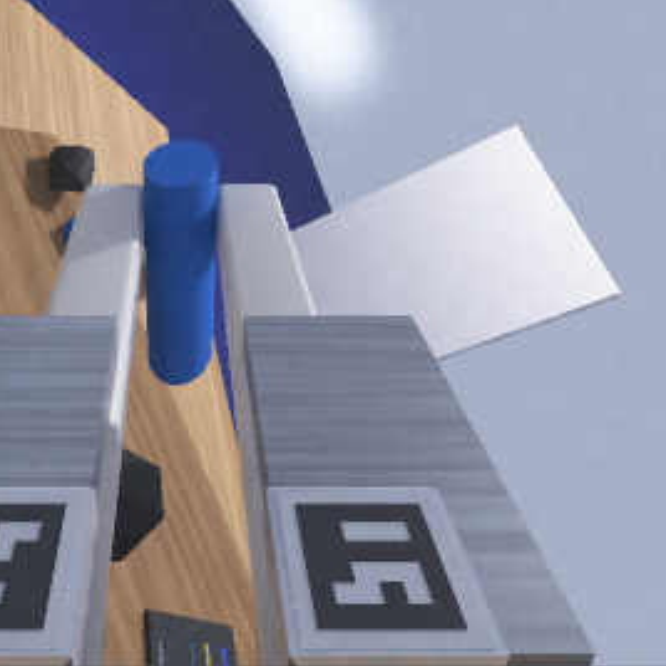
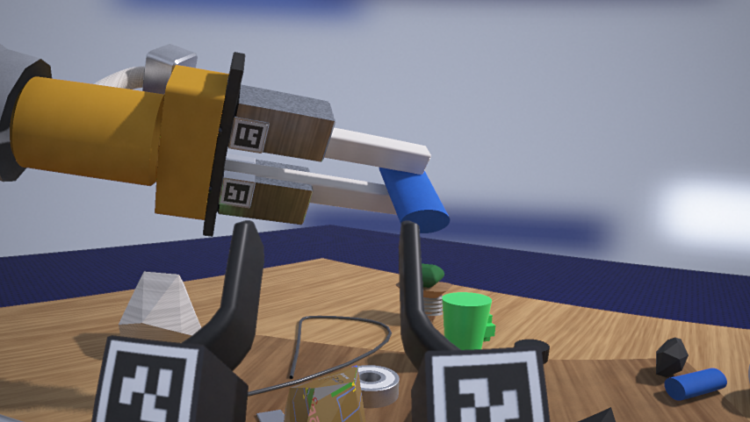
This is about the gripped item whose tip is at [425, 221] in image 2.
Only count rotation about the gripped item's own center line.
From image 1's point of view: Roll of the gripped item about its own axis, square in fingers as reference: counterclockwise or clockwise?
Clockwise
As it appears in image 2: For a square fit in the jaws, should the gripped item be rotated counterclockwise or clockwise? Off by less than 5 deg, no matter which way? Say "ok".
Clockwise
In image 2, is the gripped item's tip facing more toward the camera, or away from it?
Toward
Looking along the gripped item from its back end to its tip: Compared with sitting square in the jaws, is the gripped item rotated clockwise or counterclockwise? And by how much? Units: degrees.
7 deg clockwise
